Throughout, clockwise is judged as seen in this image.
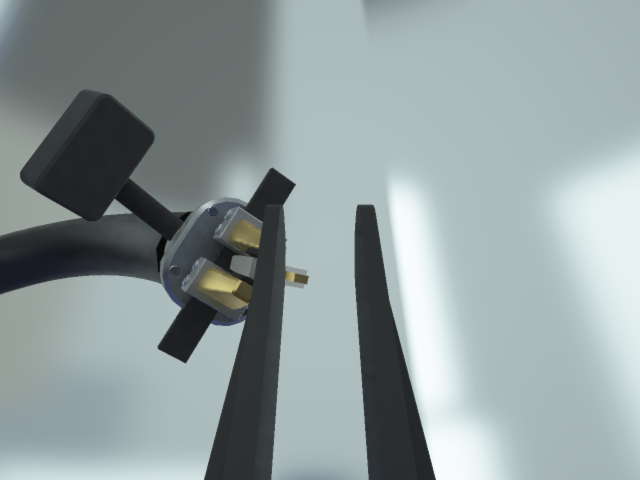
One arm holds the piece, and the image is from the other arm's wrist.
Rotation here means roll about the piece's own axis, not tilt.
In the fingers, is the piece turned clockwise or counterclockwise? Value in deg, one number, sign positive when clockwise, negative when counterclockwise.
-20
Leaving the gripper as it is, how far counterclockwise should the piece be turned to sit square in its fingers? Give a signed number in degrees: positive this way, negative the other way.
-20
